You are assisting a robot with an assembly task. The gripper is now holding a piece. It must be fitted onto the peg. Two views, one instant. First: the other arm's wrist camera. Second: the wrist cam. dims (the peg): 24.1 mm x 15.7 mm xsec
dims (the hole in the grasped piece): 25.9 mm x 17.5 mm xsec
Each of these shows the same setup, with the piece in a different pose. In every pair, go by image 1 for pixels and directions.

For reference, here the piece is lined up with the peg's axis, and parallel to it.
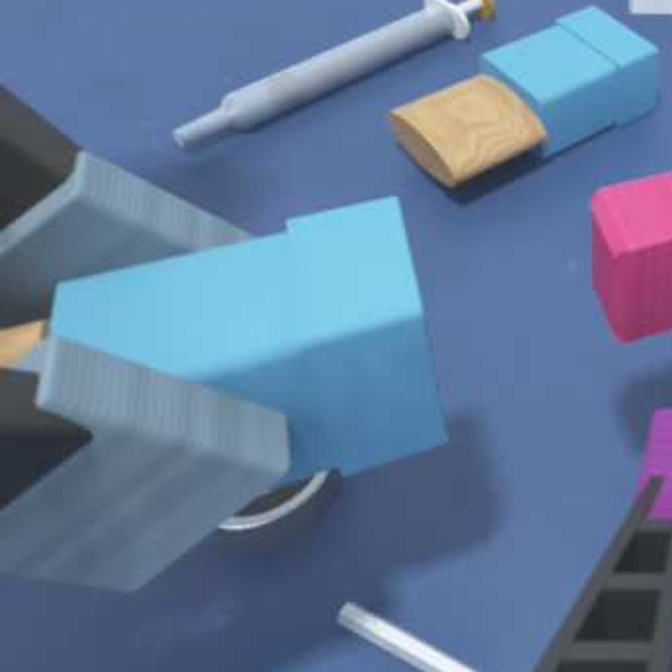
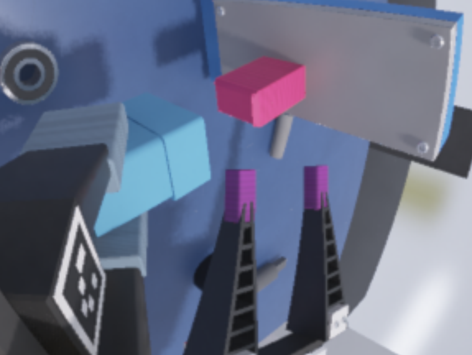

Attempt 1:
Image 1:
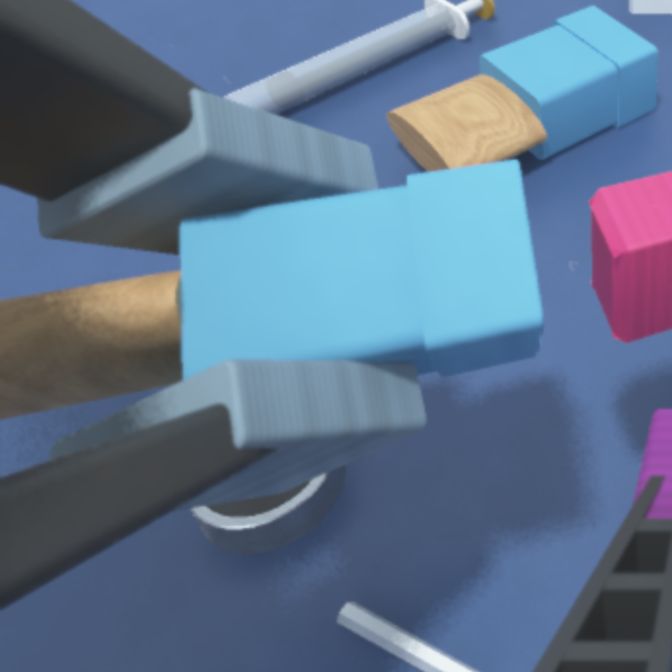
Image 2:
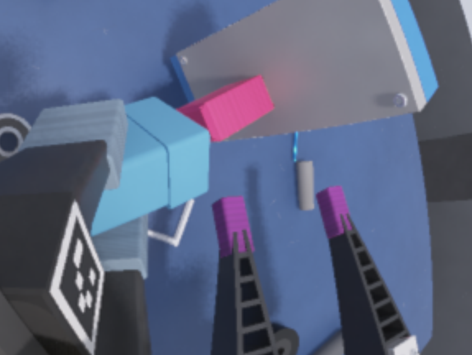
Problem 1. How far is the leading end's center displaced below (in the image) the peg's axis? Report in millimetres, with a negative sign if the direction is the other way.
-4
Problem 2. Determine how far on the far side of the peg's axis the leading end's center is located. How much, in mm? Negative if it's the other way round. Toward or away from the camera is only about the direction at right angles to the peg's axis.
-7
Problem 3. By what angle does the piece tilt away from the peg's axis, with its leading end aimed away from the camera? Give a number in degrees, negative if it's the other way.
-4
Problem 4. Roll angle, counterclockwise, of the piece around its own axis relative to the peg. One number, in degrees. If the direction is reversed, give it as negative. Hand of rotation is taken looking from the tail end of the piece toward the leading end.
-30
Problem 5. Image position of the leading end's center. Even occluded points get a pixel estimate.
(528, 264)
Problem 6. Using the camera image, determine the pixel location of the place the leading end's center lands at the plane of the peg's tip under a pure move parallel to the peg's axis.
(604, 244)

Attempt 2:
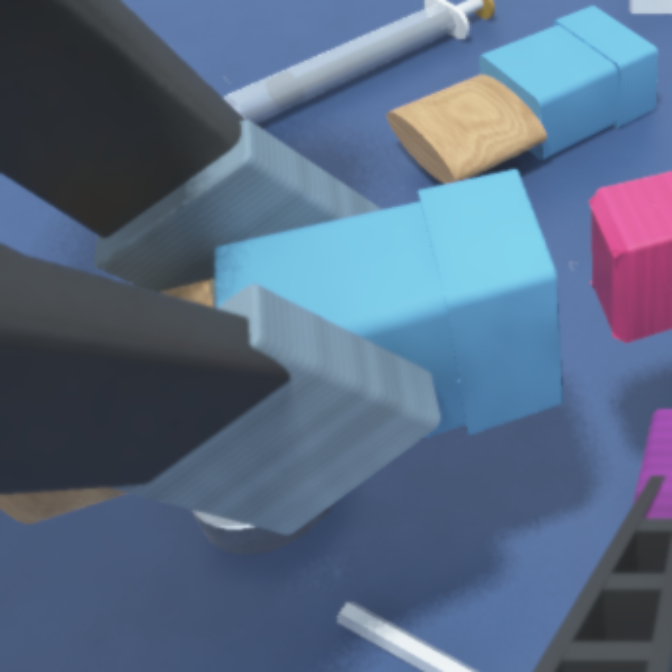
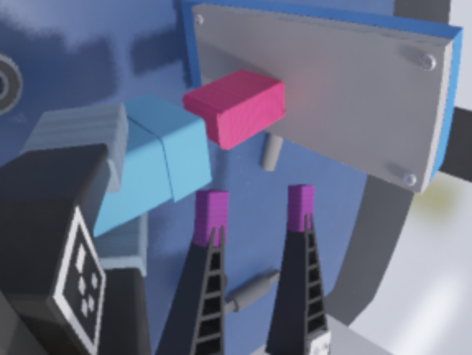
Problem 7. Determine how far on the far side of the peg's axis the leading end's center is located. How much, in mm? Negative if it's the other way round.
0
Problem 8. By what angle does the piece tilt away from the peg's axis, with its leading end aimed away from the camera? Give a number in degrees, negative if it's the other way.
0
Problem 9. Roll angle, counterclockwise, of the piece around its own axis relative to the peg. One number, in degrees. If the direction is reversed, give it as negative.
0
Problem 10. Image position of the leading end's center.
(540, 287)
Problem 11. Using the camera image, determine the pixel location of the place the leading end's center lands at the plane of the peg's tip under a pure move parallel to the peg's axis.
(602, 270)

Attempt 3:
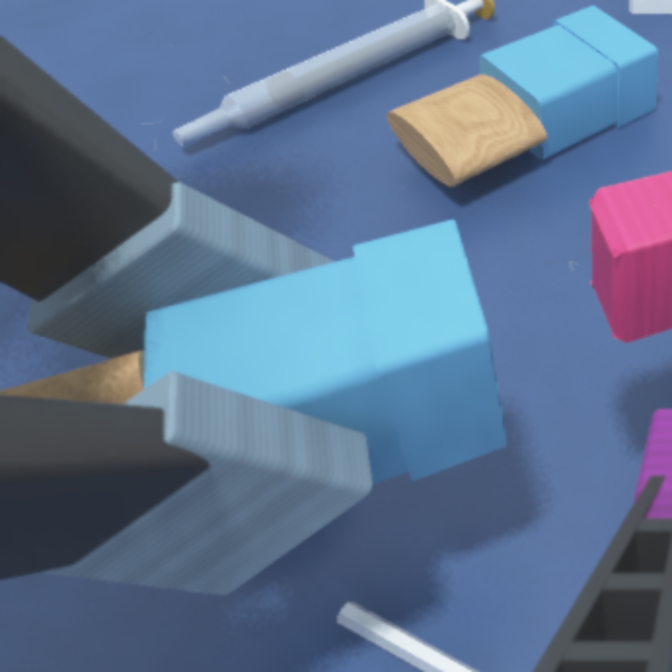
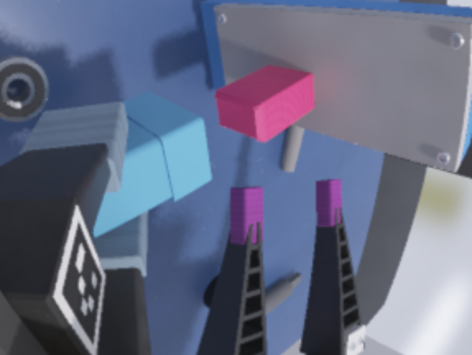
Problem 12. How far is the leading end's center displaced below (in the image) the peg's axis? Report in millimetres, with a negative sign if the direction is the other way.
5
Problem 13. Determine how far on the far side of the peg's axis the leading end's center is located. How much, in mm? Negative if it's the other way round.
6
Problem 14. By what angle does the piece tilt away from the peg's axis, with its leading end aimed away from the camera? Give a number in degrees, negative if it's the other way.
-1
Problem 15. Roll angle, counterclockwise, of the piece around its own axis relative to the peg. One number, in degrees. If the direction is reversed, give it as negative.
-3
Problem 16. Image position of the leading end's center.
(481, 334)
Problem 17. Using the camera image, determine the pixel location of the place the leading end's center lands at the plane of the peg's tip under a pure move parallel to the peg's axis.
(601, 299)

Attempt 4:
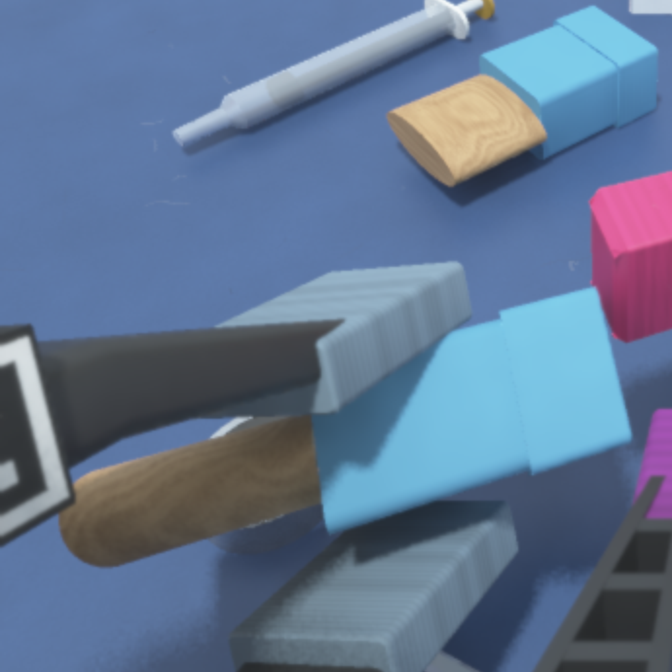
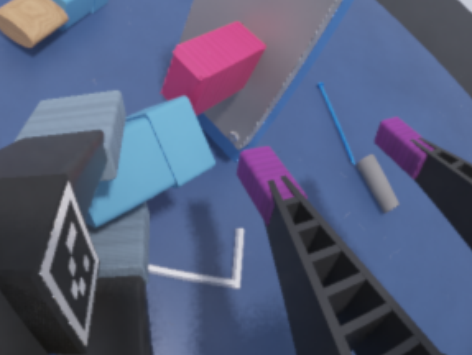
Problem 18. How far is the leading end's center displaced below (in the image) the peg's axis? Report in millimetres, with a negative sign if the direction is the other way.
17
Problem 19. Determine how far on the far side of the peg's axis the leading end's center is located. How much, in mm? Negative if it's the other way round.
8
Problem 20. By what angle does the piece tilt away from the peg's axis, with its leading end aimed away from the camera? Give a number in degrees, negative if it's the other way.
-4
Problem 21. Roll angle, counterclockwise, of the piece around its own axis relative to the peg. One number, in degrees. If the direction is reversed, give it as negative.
-31
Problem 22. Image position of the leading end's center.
(604, 372)
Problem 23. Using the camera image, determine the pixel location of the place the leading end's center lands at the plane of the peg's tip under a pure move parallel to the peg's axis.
(616, 368)

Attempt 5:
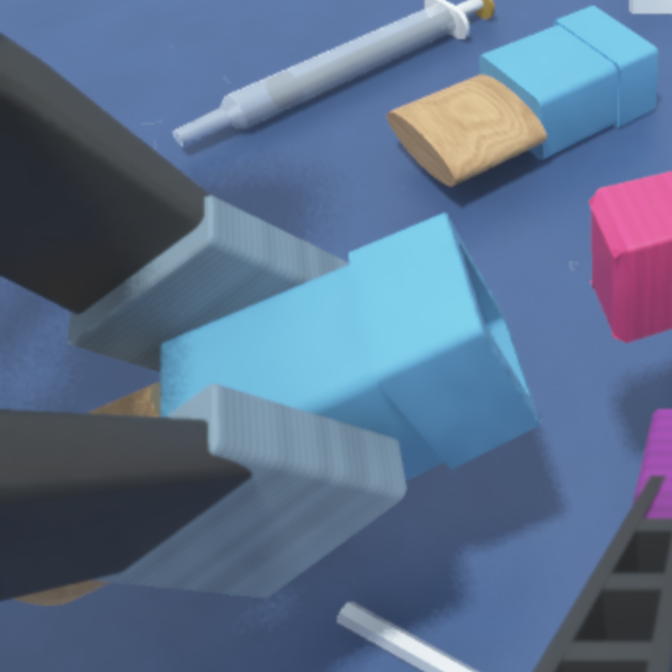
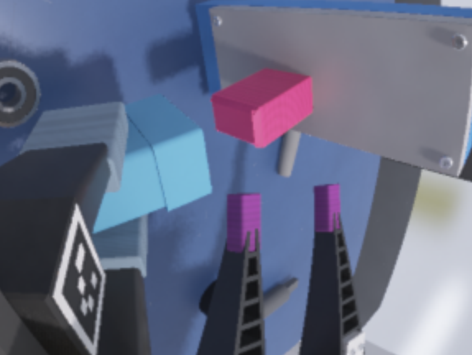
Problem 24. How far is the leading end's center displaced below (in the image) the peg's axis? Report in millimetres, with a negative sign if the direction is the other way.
3
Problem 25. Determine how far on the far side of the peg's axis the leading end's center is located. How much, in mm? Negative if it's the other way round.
4
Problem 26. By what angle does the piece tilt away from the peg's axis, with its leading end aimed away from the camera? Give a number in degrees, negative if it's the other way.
-10
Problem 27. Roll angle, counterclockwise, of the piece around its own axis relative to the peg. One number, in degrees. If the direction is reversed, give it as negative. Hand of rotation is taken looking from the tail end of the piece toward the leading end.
-3
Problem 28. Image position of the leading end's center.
(494, 321)
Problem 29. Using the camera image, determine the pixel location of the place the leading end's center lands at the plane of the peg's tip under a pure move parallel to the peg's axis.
(602, 290)
